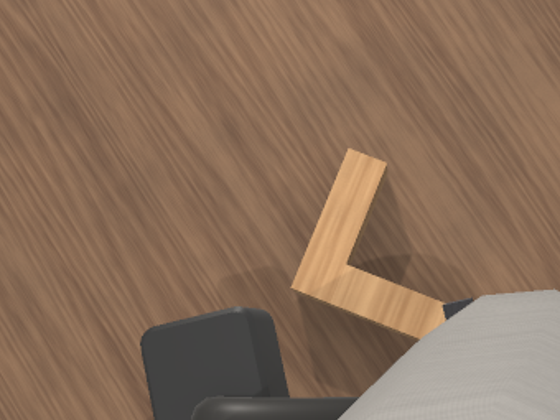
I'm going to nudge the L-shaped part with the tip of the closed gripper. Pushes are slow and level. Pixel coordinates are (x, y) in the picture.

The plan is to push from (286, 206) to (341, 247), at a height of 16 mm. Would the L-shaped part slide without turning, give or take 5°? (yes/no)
yes
